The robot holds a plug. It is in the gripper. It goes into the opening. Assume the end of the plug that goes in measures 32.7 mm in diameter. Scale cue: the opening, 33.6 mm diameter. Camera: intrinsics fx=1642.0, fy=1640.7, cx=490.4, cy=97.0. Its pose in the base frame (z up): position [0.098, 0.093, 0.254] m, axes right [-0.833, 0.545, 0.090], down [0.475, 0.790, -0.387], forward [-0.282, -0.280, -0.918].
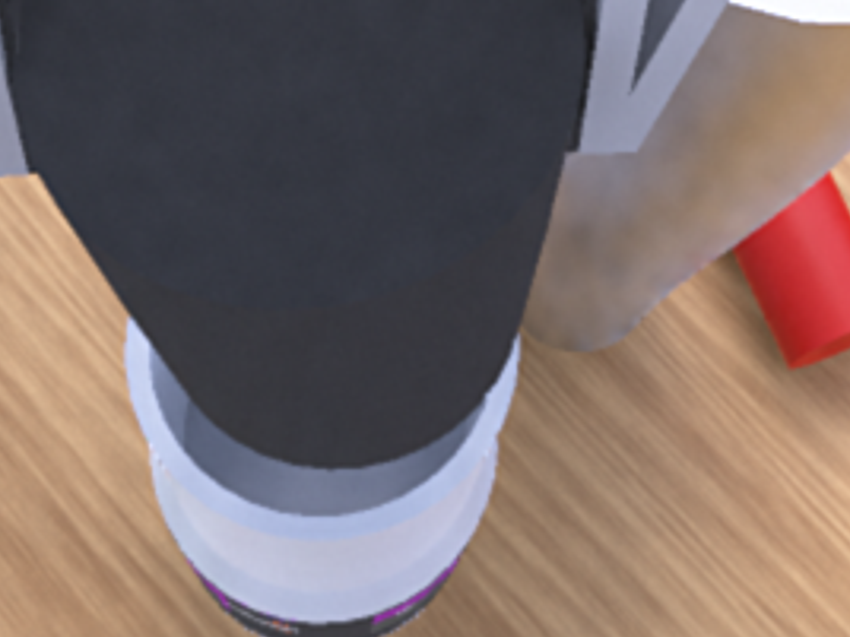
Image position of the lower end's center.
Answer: (342, 290)
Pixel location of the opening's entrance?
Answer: (324, 340)
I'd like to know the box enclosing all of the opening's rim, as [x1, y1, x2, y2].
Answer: [148, 177, 496, 516]
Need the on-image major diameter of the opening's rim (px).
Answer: 349
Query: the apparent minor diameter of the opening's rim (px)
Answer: 336
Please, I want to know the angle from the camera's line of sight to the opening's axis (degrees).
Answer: 14
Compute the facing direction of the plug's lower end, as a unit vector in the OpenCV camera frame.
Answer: [-0.02, 0.47, 0.88]
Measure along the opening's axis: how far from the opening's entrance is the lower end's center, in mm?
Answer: Unclear from nearly end-on: about 17 to 34 mm. A side view would settle it.
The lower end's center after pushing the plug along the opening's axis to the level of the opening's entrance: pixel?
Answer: (340, 360)
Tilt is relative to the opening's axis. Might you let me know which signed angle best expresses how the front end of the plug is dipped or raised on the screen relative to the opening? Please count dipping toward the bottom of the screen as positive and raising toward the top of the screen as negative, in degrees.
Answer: +5°
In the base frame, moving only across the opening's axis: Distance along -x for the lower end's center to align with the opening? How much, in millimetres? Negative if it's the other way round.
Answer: -0.3
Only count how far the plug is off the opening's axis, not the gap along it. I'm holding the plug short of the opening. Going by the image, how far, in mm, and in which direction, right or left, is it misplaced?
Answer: 1.6 mm, right
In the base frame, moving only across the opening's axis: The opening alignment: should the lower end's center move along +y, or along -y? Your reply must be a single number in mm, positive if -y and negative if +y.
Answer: 2.5
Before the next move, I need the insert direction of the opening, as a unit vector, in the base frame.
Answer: [0.00, 0.00, -1.00]
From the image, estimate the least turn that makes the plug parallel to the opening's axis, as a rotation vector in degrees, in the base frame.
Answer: [-7, -1, 0]
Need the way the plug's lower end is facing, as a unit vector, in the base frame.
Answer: [-0.01, 0.11, -0.99]
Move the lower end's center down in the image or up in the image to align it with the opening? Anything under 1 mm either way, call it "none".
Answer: up
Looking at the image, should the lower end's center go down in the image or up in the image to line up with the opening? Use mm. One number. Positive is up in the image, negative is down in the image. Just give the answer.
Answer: 2.0
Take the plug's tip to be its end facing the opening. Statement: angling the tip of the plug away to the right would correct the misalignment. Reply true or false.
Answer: false
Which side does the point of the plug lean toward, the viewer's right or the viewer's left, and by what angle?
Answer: The viewer's right, 4°
